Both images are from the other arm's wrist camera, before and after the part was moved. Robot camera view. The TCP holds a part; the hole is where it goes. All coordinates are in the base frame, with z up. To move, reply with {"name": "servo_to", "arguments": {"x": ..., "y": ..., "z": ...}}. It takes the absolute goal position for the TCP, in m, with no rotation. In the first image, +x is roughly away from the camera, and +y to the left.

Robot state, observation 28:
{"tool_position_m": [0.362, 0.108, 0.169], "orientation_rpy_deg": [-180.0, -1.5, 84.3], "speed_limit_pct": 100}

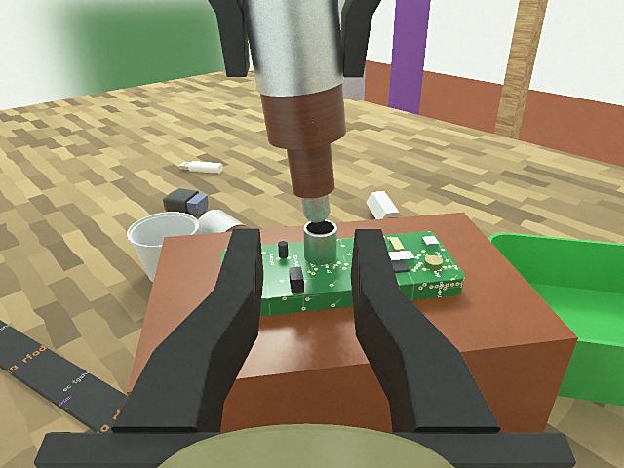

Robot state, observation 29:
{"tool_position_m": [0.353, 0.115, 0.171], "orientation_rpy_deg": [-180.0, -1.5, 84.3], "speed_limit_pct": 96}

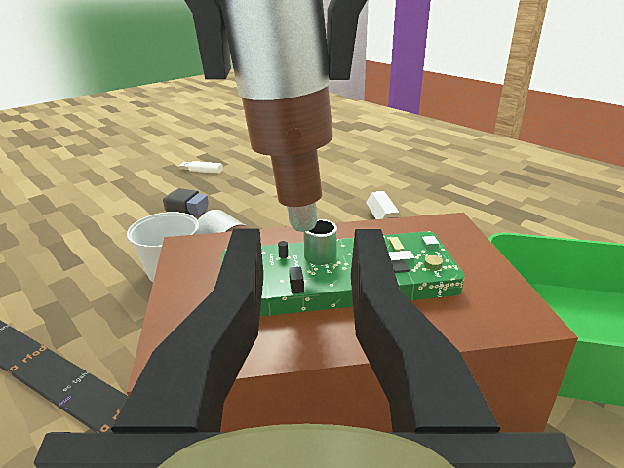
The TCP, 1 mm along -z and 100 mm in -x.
{"name": "servo_to", "arguments": {"x": 0.253, "y": 0.115, "z": 0.170}}
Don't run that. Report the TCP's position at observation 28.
[0.362, 0.108, 0.169]
